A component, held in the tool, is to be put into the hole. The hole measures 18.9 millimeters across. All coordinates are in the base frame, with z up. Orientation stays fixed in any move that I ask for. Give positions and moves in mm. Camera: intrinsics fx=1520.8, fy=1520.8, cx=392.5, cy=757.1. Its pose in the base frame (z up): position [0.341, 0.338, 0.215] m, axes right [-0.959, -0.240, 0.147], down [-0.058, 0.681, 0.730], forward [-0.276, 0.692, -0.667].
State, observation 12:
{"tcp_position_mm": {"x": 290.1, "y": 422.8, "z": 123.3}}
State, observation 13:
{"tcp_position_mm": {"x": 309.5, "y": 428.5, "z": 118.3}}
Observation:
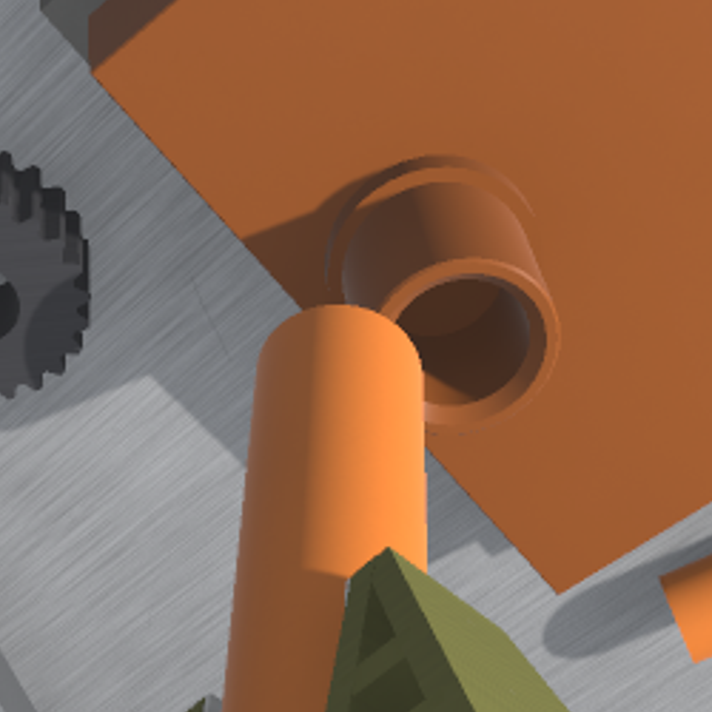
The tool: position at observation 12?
{"x": 290.1, "y": 422.8, "z": 123.3}
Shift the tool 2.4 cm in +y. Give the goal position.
{"x": 309.5, "y": 452.5, "z": 118.3}
